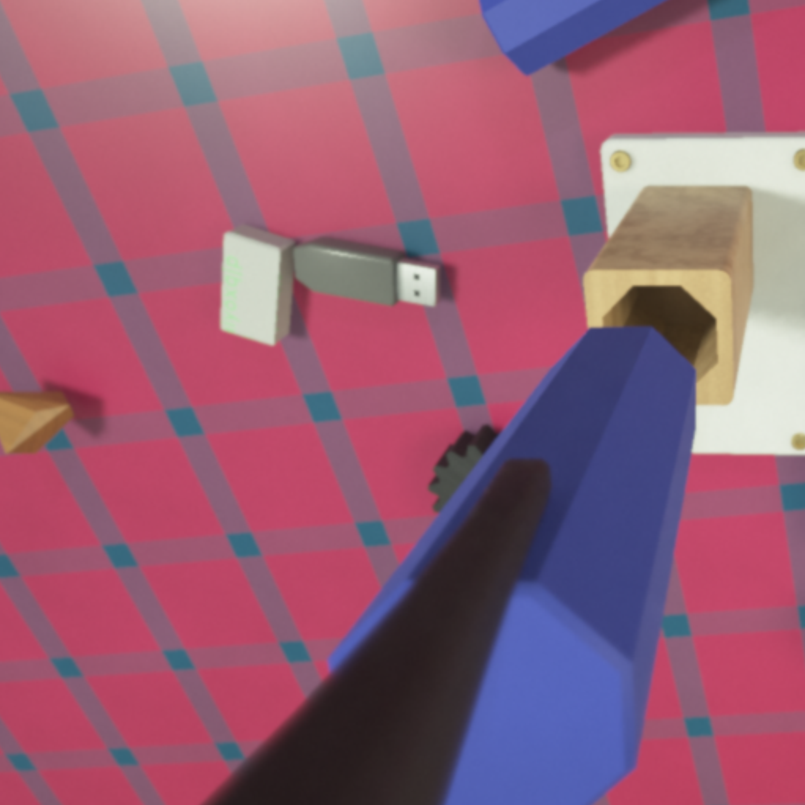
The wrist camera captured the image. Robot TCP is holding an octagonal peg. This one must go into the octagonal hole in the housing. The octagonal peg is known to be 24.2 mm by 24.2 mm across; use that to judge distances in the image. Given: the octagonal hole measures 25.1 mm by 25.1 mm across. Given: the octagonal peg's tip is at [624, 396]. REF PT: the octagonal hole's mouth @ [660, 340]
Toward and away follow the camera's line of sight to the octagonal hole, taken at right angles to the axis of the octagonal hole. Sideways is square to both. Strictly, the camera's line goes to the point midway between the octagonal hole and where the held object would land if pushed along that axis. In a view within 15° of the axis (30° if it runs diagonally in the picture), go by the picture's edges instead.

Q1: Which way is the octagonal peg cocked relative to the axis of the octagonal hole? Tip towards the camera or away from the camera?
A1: Away
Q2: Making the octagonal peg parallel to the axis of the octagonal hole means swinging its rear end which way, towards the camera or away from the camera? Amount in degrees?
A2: Away, 9.6°
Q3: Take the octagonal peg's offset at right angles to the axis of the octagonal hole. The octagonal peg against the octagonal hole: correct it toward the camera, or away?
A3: away
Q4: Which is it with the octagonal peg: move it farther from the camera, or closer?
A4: Move it farther from the camera, 10.2 mm.
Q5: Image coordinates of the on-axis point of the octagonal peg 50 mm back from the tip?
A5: [572, 516]
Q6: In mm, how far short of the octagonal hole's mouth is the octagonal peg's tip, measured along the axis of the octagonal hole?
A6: 49.8 mm
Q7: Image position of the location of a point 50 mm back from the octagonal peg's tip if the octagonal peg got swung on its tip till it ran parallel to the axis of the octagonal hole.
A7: [553, 572]
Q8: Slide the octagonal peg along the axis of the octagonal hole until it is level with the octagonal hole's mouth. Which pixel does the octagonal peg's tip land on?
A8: [666, 295]
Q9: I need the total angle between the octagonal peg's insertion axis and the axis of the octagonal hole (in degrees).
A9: 9.6°
